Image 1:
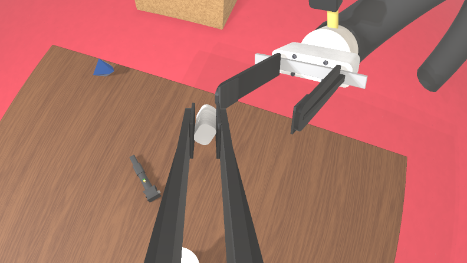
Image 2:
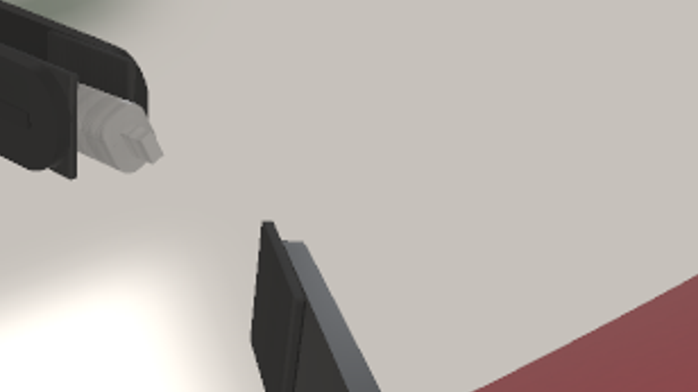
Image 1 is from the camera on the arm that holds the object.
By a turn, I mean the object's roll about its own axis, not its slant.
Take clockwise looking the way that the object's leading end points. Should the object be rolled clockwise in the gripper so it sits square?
No

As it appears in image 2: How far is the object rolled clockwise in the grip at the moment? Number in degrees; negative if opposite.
-27.8
